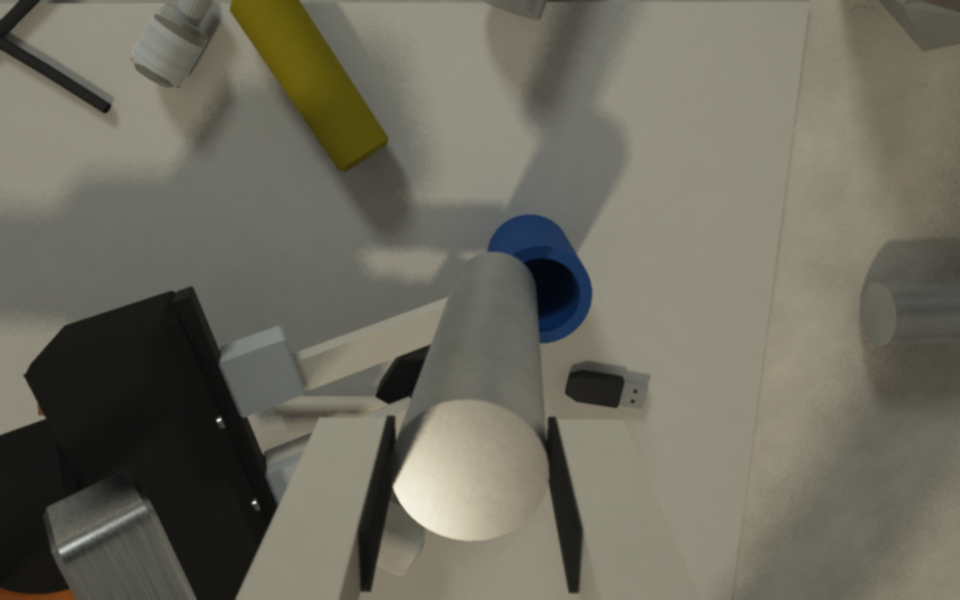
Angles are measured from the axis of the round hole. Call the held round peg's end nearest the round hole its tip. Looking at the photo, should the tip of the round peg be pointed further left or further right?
It should be pointed further left.
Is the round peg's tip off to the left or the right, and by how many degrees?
The right, 3°
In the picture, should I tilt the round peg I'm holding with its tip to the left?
Yes
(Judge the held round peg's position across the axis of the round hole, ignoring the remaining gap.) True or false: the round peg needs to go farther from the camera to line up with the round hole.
True
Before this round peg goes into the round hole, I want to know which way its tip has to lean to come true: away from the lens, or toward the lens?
Toward the lens
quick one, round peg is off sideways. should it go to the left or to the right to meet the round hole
to the right
